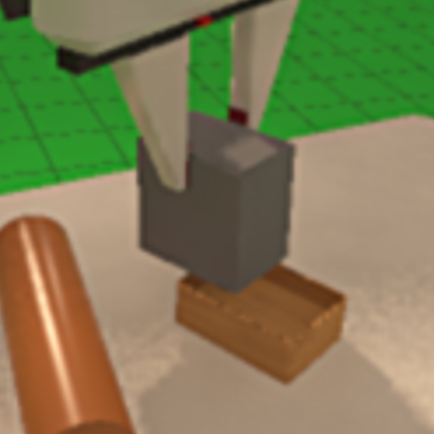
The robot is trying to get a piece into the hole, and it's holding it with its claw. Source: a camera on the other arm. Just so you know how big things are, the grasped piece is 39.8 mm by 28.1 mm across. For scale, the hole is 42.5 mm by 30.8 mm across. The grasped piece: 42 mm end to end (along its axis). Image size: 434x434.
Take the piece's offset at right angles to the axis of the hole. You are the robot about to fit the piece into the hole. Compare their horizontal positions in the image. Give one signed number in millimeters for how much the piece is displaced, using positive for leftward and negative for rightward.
+17.0 mm
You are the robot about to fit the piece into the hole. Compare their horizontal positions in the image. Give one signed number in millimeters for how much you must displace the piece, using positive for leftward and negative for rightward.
-17.0 mm
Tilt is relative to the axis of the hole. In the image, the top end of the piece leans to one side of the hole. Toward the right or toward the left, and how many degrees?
Toward the left, 3°
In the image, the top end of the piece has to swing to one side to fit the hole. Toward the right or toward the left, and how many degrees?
Toward the right, 3°
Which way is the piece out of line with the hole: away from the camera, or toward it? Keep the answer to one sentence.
It is out of line away from the camera.
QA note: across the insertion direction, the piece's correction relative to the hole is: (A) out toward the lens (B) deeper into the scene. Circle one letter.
A
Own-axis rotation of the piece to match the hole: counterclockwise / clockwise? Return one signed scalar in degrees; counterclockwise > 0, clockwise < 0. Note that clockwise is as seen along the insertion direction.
0
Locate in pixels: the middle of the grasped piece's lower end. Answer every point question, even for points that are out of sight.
[212, 254]
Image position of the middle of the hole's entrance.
[262, 288]
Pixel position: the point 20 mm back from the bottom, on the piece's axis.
[213, 200]
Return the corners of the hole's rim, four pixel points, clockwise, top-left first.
[179, 280], [236, 243], [345, 296], [291, 341]
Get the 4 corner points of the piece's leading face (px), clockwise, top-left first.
[141, 250], [192, 219], [284, 258], [235, 294]
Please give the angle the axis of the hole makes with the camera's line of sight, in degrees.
55
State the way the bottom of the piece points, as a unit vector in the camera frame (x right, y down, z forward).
[0.00, 0.91, 0.42]
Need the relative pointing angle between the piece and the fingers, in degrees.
0
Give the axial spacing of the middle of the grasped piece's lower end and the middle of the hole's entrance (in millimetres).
4.6
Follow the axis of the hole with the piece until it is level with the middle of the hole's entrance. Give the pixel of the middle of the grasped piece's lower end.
[211, 266]
